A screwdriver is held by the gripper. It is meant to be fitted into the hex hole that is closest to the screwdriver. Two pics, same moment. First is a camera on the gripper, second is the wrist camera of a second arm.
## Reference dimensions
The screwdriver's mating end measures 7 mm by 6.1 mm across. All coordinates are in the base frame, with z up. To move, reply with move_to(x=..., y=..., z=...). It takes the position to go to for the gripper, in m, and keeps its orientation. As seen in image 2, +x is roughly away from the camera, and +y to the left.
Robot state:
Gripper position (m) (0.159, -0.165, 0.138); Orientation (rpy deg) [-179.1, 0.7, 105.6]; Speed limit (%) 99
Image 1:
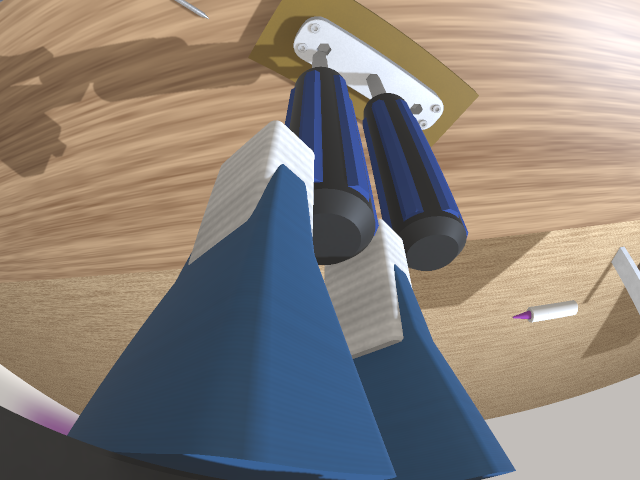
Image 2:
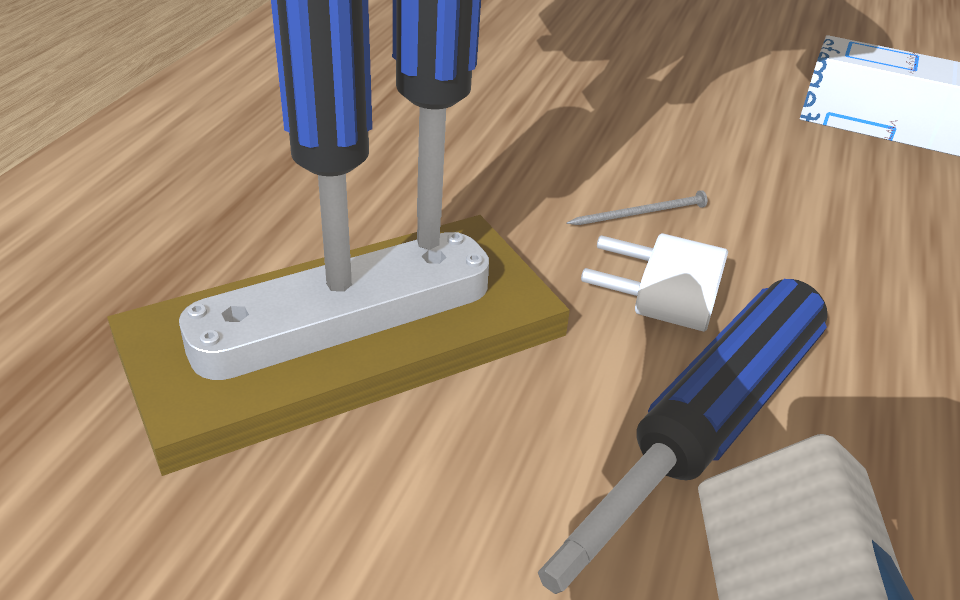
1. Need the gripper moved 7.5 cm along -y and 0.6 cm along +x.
move_to(x=0.165, y=-0.240, z=0.138)
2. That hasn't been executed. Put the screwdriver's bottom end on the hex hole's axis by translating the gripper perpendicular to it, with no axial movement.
move_to(x=0.156, y=-0.167, z=0.138)
